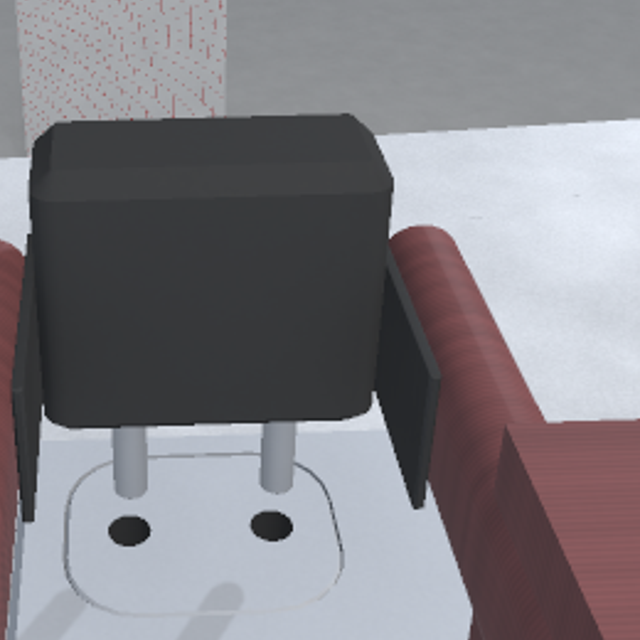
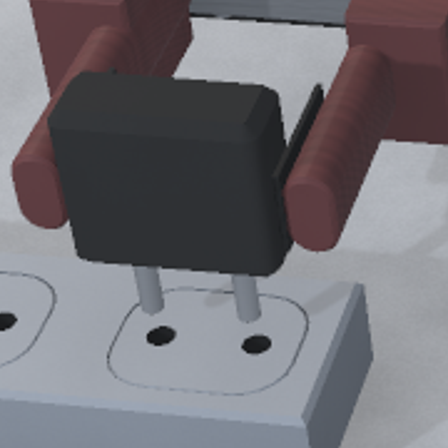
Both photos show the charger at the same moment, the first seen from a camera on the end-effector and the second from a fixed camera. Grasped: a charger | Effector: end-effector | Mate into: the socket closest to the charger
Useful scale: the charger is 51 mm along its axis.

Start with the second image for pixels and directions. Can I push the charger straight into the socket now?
Yes. It's lined up and straight, so slide it straight in.

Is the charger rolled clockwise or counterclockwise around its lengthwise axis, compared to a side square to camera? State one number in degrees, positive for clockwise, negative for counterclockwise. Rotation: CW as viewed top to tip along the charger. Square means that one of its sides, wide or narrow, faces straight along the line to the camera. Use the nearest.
24
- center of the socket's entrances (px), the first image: (200, 528)
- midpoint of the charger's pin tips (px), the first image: (203, 487)
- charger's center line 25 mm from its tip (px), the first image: (205, 331)
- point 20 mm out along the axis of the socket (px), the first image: (201, 410)
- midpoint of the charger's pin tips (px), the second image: (201, 312)
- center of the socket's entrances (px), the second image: (208, 340)
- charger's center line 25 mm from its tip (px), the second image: (182, 209)
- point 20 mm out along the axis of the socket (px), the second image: (193, 259)
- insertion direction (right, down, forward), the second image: [0.01, 0.79, 0.62]
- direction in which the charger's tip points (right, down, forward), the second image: [0.01, 0.79, 0.62]
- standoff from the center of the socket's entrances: 7.0 mm
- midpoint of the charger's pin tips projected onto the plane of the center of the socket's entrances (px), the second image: (206, 340)
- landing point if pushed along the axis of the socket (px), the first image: (203, 527)

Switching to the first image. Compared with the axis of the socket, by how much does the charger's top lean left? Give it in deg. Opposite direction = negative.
0

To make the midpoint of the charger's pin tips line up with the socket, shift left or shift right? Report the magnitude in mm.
0.4 mm left

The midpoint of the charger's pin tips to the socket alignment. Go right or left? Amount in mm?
0.4 mm left
